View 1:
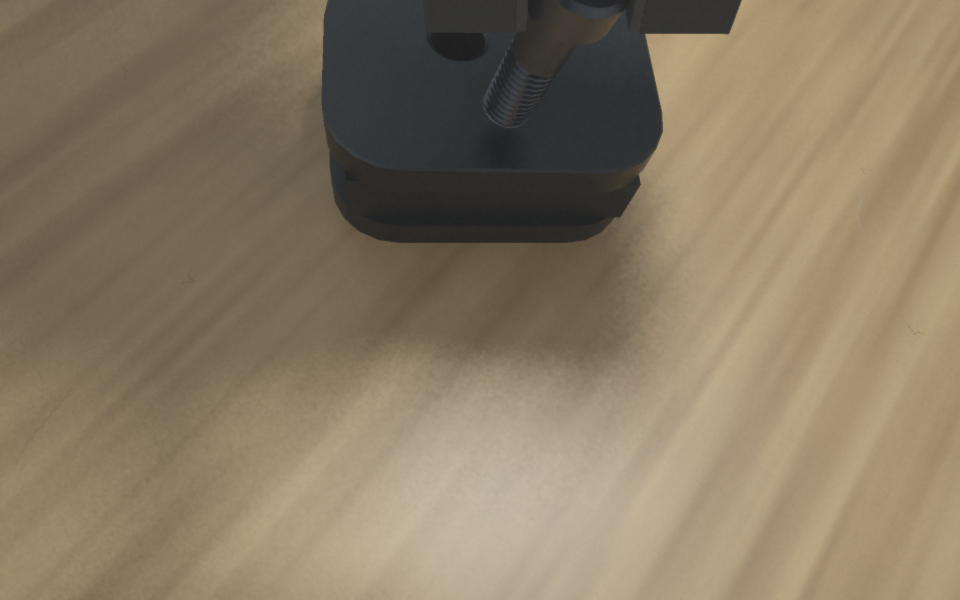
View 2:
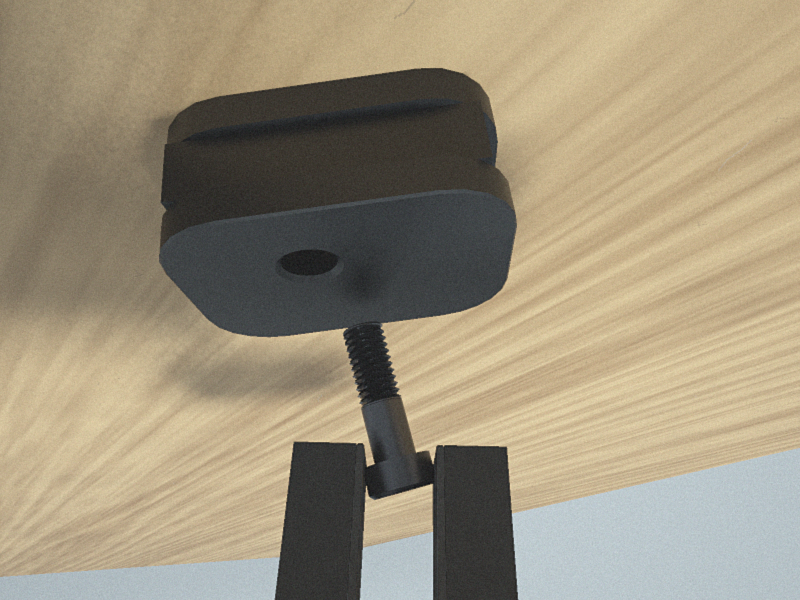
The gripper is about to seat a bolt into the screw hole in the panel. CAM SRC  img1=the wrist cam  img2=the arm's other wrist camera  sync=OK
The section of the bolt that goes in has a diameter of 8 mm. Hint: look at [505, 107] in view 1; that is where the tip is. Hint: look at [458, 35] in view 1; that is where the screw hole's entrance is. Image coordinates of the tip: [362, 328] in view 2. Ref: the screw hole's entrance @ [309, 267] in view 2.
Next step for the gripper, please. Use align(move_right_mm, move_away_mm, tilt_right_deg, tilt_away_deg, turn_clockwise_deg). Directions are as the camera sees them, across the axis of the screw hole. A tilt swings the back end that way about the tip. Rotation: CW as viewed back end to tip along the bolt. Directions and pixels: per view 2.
align(-8.4, -17.6, -9, -7, 0)
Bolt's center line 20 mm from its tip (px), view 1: [553, 27]
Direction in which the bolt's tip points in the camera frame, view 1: [-0.27, 0.26, 0.93]
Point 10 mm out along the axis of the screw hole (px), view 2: [312, 321]
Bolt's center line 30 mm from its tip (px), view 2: [402, 486]
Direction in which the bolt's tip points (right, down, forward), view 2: [-0.26, -0.92, 0.29]
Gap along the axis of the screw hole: 4.2 mm
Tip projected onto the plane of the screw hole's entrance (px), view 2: [360, 308]
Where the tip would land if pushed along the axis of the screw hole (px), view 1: [501, 124]

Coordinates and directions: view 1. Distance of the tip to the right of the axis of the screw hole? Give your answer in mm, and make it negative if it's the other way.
9.7

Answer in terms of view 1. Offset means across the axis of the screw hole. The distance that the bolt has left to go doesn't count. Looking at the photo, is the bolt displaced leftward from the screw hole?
No
